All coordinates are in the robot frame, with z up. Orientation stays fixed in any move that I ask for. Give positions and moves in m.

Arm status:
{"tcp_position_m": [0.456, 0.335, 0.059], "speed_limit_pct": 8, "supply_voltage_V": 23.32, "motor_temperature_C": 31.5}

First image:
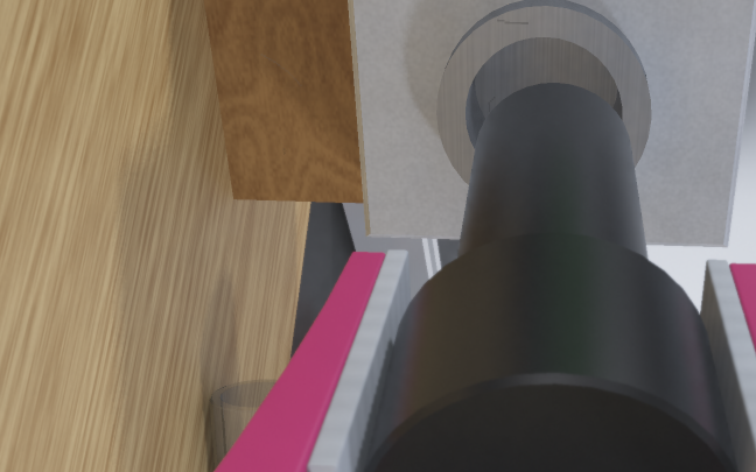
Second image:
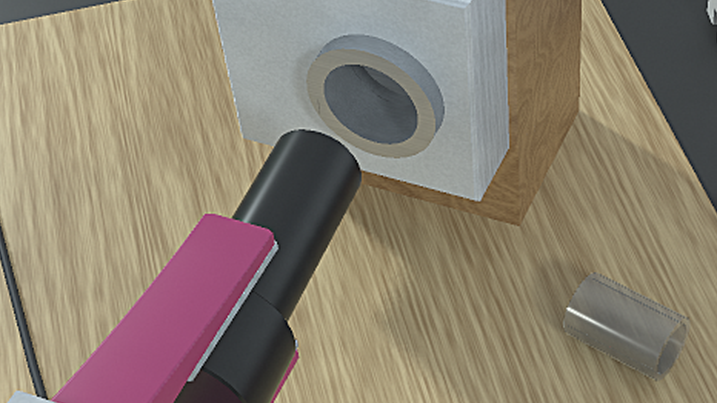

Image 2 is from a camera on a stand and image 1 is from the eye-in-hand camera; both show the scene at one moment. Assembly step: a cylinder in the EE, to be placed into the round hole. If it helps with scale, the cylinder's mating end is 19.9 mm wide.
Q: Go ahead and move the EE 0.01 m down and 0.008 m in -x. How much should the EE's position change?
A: [-0.008, 0.000, -0.010]
